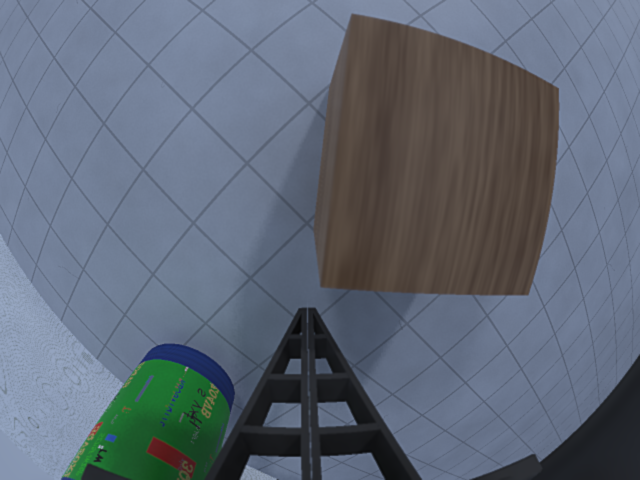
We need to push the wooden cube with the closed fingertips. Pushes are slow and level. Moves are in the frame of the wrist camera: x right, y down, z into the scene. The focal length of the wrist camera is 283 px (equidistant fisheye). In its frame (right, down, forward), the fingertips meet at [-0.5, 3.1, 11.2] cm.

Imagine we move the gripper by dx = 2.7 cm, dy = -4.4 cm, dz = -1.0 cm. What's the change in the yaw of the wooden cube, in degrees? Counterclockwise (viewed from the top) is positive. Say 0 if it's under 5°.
0

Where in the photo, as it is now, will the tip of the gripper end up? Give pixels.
[380, 204]

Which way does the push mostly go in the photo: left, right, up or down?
up

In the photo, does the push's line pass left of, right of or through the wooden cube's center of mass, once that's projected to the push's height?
Through it

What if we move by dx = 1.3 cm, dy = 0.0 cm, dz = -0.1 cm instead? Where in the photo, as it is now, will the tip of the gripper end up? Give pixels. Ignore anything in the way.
[339, 316]
